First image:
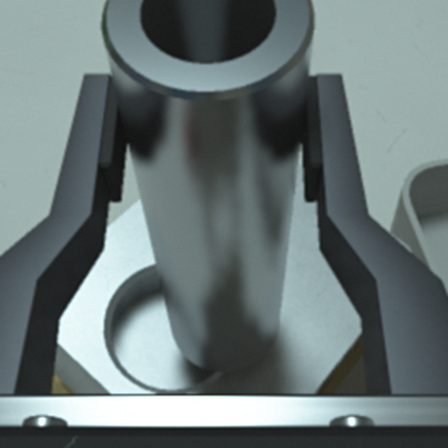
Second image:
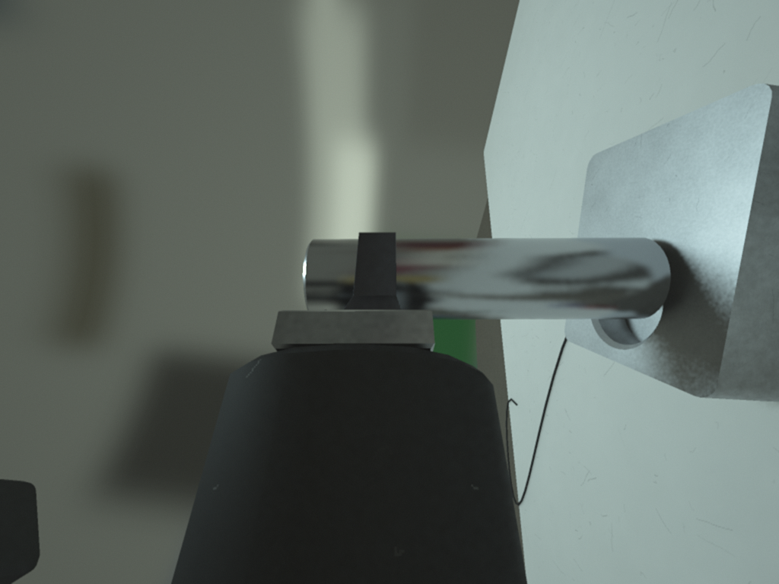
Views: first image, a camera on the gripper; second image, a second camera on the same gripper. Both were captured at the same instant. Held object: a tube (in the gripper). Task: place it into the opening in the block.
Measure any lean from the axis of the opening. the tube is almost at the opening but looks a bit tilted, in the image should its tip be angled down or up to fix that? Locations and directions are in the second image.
its tip should be angled down.
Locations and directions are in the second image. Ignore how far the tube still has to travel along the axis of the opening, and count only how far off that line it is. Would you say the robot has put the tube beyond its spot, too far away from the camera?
No
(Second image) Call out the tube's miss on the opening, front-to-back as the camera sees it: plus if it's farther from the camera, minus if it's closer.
-10.3 mm
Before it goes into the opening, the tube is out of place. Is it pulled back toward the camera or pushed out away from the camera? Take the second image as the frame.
Pulled back
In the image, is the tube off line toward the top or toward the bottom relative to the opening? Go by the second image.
Toward the top
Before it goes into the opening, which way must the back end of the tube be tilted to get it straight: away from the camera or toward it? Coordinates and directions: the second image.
The back end must be tilted 5° toward the camera.
